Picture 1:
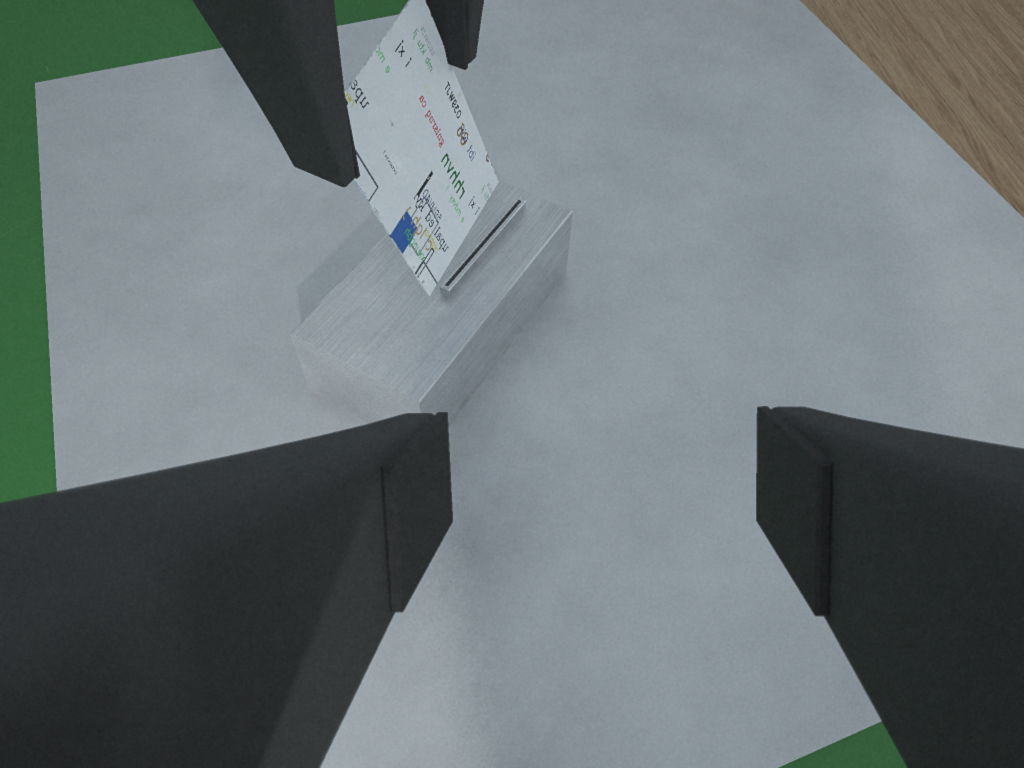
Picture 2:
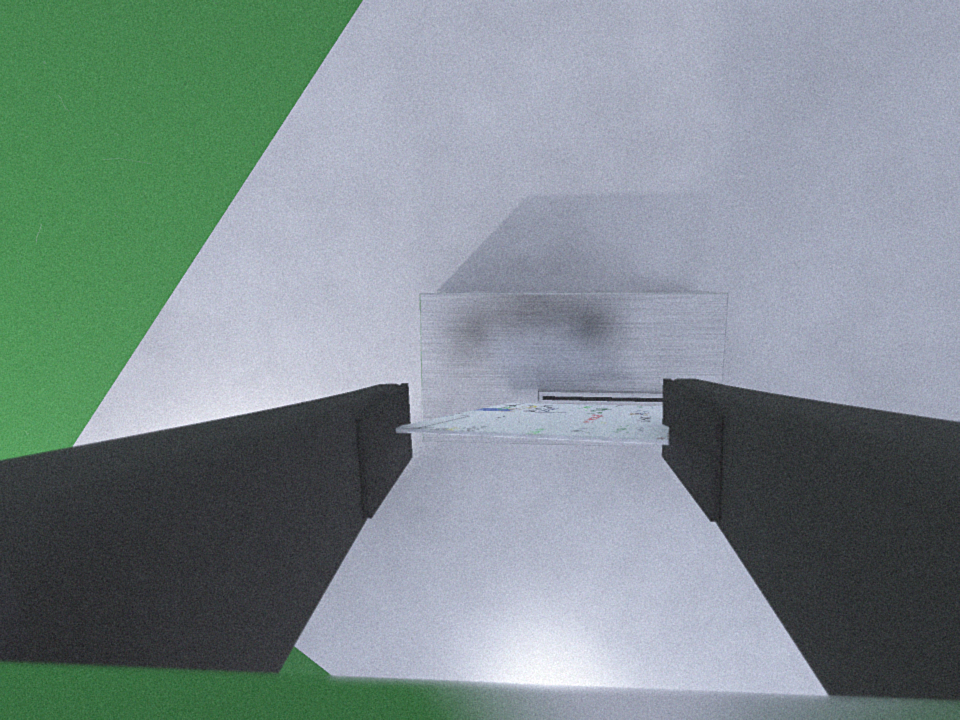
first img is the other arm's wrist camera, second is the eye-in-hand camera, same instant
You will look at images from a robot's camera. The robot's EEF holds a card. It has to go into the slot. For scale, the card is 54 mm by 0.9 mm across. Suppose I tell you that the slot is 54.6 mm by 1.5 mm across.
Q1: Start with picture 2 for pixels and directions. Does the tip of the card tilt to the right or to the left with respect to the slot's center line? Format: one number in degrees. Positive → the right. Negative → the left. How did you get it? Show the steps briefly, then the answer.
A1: Tip at (584, 405)
50 mm back along its center line: (555, 418)
If it were straight, that would be at (605, 452)
The difference has a component of 49.8 px to the left
At about 4.04 px/mm, that's 49.8 / 4.04 = 12.3 mm
Its tail end leans asin(12.3 / 50) = 14° that way, so its tip points to the right
So: 14

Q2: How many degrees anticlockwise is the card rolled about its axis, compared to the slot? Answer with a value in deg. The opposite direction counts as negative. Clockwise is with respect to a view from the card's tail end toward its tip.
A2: 2

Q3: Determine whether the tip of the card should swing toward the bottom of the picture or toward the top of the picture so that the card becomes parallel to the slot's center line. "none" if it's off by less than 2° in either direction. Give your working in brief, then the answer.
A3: Tip at (584, 405)
50 mm back along its center line: (555, 418)
If it were straight, that would be at (605, 452)
The difference has a component of 29.9 px toward the top of the picture
At about 3.85 px/mm, that's 29.9 / 3.85 = 7.8 mm
Its tail end leans asin(7.8 / 50) = 9° that way, so its tip points toward the bottom of the picture
So: Up

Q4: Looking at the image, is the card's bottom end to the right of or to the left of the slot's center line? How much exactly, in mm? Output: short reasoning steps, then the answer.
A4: Tip at (584, 405), slot at (618, 399)
Gap along the axis ≈ 13.2 mm
Pushed straight in, it lands at (581, 397)
Its miss has a component of 36.7 px to the left
Scale that way ≈ 2.79 px/mm
Offset = 36.7 / 2.79 = 13.2 mm
So: 13.2 mm left

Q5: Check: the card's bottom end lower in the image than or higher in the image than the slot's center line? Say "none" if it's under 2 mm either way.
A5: none

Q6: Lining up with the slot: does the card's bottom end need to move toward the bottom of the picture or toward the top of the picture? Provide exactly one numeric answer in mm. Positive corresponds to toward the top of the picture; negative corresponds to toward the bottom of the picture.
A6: -0.5
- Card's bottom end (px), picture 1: (464, 237)
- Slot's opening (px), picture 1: (484, 241)
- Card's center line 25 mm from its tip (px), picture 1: (442, 194)
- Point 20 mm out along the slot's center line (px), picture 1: (484, 203)
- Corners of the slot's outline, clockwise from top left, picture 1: (517, 200), (520, 202), (449, 285), (445, 283)
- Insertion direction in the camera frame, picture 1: [-0.02, 0.56, 0.83]
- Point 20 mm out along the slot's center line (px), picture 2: (627, 412)
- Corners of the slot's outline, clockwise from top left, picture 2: (544, 396), (693, 398), (693, 402), (544, 400)
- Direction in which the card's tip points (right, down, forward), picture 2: [0.34, 0.01, 0.94]
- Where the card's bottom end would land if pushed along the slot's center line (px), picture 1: (465, 261)

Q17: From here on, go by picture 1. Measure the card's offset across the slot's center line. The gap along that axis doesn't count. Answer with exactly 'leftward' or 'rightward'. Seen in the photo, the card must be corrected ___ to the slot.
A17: rightward

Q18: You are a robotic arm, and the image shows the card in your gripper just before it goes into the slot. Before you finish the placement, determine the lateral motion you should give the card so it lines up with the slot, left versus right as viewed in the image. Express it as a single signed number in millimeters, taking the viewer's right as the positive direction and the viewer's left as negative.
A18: +7.8 mm

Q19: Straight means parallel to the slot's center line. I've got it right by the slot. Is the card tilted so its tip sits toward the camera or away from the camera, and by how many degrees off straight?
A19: Tip away from the camera, 7°

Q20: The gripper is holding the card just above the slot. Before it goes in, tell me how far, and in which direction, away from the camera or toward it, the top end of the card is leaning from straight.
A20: 7 degrees, toward the camera
